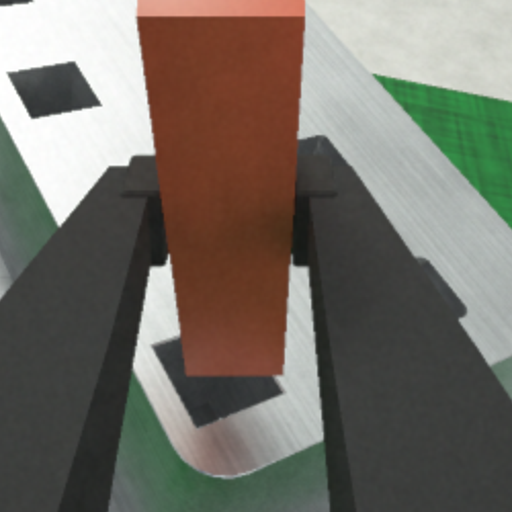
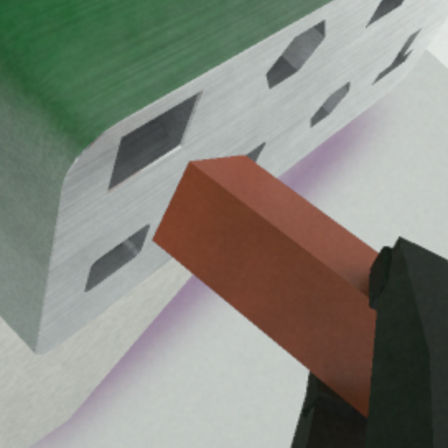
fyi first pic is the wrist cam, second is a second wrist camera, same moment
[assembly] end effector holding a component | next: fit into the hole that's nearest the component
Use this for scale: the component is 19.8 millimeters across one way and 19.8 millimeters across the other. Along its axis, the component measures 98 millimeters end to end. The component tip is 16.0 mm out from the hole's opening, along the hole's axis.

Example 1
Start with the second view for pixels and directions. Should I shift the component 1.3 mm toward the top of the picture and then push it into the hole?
Not yet. Swing the component's rear end 6.2° toward the bottom of the picture and 13.2° away from the viewer, pivoting on its leading end. Turn it 29.1° anticlockwise, as seen from its rear end. Then make that move, and guide it straight in.
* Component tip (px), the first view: [235, 332]
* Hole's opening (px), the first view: [218, 368]
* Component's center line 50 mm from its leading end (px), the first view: [230, 191]
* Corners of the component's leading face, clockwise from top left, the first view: [190, 291], [281, 291], [283, 376], [186, 376]
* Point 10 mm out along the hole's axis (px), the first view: [226, 343]
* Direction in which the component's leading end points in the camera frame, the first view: [0.00, 0.60, 0.80]
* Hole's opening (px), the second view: [154, 142]
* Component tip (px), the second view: [199, 195]
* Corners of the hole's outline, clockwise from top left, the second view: [122, 137], [201, 91], [181, 146], [108, 193]
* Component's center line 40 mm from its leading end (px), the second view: [341, 305]
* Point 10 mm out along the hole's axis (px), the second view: [185, 173]
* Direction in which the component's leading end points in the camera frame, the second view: [-0.78, -0.54, 0.31]
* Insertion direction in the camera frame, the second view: [-0.72, -0.69, 0.11]
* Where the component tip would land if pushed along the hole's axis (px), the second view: [149, 145]
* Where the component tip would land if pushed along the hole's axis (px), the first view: [221, 373]
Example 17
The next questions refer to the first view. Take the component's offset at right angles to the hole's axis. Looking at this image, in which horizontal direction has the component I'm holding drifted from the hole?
To the right.
